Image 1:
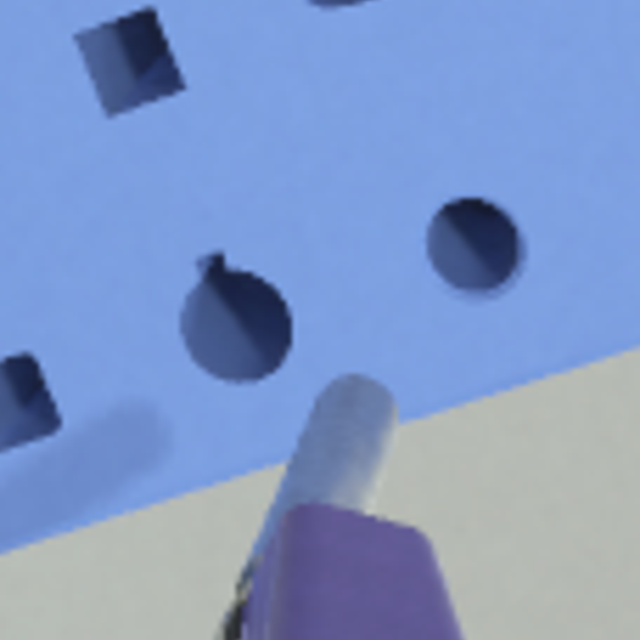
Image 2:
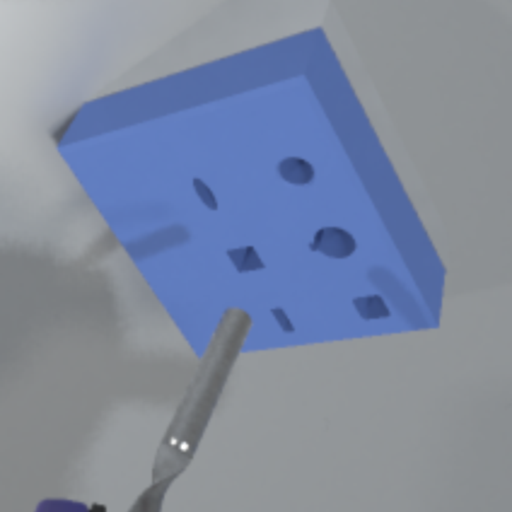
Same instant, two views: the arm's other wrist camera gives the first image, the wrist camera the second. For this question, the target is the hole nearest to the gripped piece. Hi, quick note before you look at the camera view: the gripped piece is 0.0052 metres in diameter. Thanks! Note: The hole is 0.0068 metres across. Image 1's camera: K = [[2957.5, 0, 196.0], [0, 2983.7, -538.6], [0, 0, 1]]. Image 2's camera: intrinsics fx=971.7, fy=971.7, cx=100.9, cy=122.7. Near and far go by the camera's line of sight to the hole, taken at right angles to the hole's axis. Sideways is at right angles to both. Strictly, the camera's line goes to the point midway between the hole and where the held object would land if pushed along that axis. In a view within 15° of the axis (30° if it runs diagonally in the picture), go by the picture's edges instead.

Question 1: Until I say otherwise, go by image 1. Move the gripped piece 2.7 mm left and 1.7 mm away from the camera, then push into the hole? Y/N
No. That move goes the wrong way. Swing the gripped piece's back end 5 deg away from the camera, pivoting on its leading end. Shift the gripped piece 2.7 mm right and 1.7 mm away from the camera. Then guide it straight in.
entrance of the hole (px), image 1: (471, 247)
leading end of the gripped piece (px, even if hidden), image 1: (357, 415)
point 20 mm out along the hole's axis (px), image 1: (431, 351)
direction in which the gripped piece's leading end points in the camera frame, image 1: [0.18, 0.00, 0.98]
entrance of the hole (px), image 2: (295, 173)
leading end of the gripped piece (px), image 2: (238, 316)
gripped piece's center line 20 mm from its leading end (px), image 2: (197, 405)
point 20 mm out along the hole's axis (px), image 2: (274, 241)
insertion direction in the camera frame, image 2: [0.34, -0.58, 0.74]
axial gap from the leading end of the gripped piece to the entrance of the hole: 37.3 mm
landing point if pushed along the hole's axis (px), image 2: (283, 179)
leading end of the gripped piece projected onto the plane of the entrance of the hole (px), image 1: (444, 211)
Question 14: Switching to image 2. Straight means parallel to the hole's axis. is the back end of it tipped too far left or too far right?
left
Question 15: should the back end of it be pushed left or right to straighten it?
right
